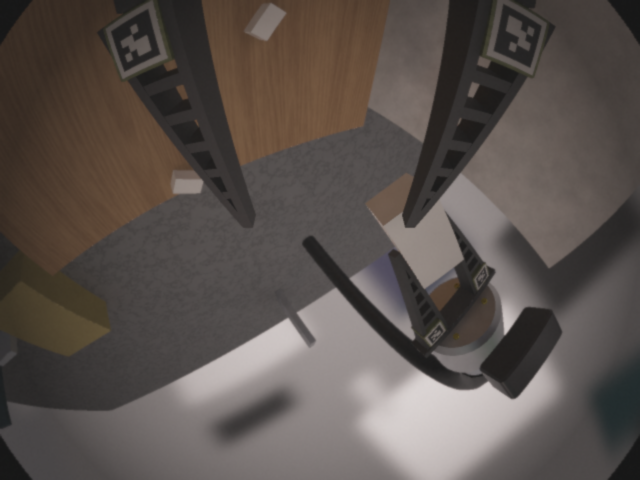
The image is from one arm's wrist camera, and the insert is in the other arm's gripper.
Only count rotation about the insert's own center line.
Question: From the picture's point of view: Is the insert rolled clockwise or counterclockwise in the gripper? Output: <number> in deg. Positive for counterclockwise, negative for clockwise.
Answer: -17
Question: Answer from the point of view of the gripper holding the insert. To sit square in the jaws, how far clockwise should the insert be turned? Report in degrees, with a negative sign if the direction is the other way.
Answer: +17
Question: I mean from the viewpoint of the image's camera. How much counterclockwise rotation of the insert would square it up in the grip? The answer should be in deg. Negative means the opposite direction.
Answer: +17
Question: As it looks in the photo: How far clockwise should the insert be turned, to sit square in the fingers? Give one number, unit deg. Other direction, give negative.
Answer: -17
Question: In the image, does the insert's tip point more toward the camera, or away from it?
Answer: Toward
